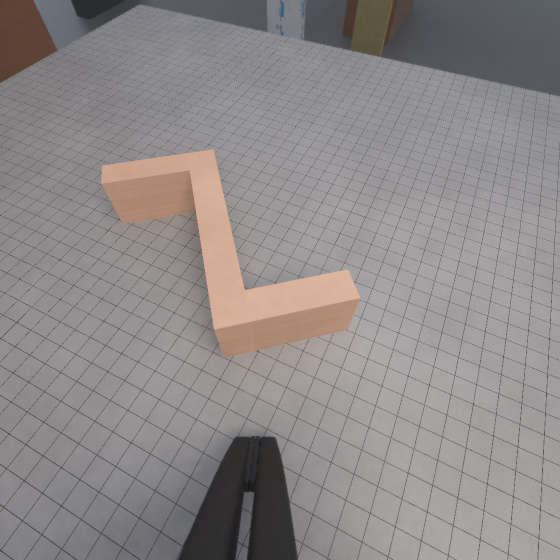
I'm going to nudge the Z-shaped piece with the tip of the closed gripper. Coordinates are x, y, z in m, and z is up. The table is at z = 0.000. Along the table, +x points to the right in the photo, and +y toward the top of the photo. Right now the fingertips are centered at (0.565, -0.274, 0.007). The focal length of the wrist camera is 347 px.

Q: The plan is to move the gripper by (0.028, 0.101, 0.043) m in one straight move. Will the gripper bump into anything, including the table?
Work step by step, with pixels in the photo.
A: Path of the gripper's tip: (255, 440) to (315, 203)
Height above the table: 0.007 m to 0.049 m
After 0.051 m, a finger hits the Z-shaped piece at (266, 322).
Answer: Yes

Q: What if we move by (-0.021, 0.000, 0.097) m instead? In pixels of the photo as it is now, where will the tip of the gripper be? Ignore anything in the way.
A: (127, 363)
